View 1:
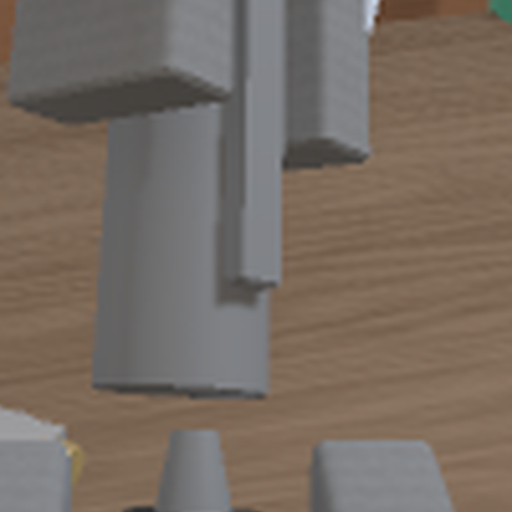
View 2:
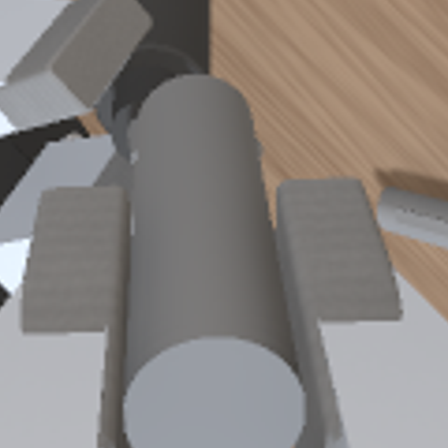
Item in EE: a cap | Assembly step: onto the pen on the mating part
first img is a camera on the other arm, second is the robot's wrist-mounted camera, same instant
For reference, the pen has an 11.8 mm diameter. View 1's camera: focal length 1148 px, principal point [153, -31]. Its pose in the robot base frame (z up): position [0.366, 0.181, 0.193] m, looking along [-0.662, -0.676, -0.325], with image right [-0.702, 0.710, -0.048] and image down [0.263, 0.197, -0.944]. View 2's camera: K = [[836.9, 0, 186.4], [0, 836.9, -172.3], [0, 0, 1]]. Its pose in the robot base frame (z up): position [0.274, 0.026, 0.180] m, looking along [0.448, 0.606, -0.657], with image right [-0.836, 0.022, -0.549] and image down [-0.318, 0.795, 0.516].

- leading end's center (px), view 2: [195, 125]
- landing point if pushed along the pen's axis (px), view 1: [178, 426]
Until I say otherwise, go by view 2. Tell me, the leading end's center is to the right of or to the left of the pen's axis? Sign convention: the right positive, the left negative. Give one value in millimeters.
6.3
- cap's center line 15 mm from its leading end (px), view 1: [186, 217]
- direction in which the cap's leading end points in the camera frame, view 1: [-0.05, 0.92, -0.39]
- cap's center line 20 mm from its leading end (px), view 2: [202, 232]
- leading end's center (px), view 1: [179, 393]
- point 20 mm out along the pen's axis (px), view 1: [196, 169]
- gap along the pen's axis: 2.6 mm
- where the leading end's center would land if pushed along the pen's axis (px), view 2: [195, 114]
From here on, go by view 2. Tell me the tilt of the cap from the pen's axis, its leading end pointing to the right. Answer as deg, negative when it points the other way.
-3
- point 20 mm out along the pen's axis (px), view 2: [132, 268]
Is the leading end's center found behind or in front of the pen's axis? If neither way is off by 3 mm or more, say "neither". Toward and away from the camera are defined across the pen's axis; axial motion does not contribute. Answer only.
in front
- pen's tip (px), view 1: [194, 429]
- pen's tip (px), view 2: [144, 158]
